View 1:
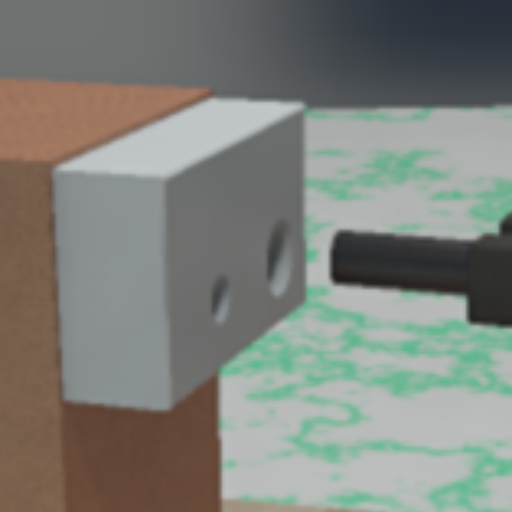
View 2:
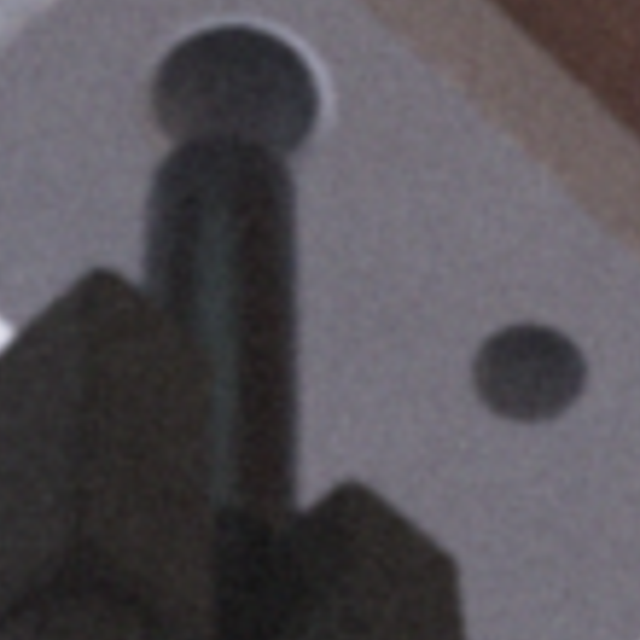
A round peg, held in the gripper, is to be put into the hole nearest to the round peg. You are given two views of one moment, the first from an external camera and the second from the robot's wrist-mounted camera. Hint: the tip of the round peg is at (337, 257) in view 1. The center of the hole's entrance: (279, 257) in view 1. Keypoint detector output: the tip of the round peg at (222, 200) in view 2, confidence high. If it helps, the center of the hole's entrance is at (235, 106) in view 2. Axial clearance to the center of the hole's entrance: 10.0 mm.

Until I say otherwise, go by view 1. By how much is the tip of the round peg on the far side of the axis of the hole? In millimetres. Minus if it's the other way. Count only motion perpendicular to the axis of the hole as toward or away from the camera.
-0.2
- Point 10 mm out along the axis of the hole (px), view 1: (337, 261)
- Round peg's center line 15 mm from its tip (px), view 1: (425, 265)
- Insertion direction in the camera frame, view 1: [-0.95, -0.10, 0.31]
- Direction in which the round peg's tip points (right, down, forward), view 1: [-0.95, -0.11, 0.30]
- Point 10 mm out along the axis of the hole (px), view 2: (231, 193)
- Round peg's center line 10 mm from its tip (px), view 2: (218, 297)
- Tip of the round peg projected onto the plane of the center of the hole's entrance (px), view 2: (226, 113)
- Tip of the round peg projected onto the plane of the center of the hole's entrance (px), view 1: (279, 253)

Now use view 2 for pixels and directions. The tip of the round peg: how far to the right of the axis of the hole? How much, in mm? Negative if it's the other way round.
-0.5
